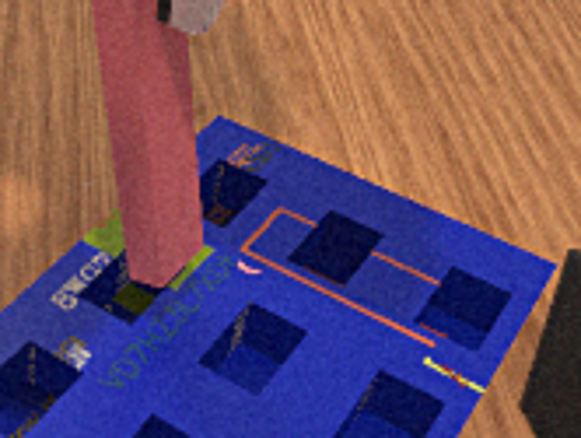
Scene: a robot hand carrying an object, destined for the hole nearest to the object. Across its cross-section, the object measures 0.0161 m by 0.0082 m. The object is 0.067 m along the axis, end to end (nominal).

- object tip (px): (167, 265)
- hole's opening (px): (132, 281)
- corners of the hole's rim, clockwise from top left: (76, 295), (133, 240), (186, 267), (130, 325)
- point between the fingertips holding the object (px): (134, 5)
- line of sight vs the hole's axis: 45°
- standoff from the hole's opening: 12.0 mm
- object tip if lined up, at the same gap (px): (136, 241)
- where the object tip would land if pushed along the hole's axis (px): (161, 304)
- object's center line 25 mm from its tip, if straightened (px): (181, 170)

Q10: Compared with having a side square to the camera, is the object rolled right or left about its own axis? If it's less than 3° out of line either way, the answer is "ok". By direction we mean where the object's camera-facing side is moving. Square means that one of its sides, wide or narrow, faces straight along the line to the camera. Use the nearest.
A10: left

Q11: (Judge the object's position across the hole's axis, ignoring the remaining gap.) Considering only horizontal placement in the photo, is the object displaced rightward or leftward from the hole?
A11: It's displaced rightward.

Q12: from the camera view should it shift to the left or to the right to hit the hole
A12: to the left

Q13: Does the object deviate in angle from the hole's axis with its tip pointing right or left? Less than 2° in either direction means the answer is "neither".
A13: right

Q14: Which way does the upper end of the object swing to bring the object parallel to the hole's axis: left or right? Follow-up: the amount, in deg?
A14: 12° right

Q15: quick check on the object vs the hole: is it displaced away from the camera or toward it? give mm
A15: toward the camera, 6.1 mm

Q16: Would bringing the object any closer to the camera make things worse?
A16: Yes

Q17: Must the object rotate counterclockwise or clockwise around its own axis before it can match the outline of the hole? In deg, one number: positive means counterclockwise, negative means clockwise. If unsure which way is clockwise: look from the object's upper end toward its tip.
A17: -1

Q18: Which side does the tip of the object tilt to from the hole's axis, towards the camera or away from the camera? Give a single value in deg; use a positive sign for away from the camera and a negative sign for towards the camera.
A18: -9

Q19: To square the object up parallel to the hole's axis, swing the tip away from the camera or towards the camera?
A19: away
